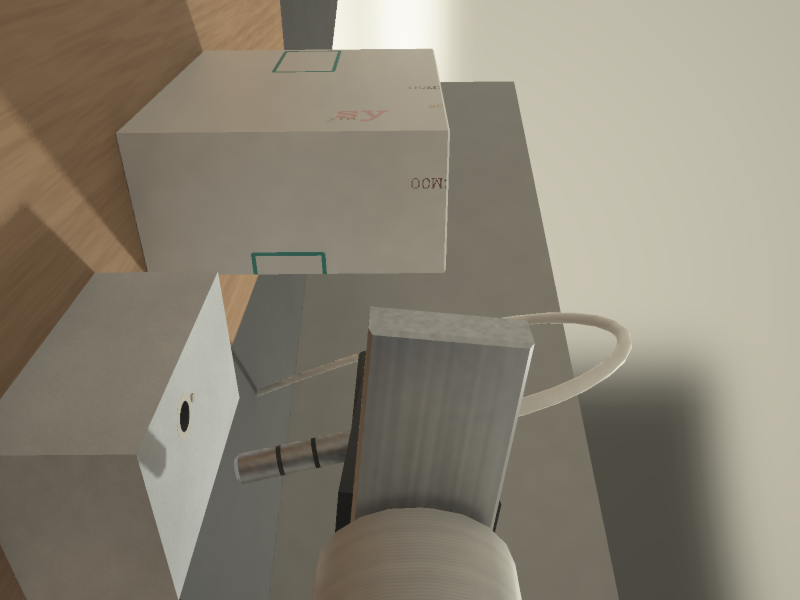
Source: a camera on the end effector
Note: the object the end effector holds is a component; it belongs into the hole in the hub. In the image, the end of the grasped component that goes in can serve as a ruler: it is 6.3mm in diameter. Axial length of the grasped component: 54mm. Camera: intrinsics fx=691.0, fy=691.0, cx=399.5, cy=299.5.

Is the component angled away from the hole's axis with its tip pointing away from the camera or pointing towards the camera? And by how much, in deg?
Towards, 2 degrees
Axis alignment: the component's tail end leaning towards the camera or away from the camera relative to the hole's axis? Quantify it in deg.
Away, 2 degrees
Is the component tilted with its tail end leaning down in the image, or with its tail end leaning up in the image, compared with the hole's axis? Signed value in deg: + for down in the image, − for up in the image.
-12
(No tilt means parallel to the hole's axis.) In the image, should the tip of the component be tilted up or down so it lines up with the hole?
up
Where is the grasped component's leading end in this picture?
[236, 470]
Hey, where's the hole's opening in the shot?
[184, 416]
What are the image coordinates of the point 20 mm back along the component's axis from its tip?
[329, 449]
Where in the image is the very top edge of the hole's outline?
[185, 400]
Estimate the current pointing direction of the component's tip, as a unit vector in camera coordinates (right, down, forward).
[-0.98, 0.20, -0.08]
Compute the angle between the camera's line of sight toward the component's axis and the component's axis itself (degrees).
79 degrees
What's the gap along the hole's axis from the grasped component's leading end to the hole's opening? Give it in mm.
11.5 mm
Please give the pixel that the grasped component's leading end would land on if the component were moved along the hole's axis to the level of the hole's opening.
[182, 470]
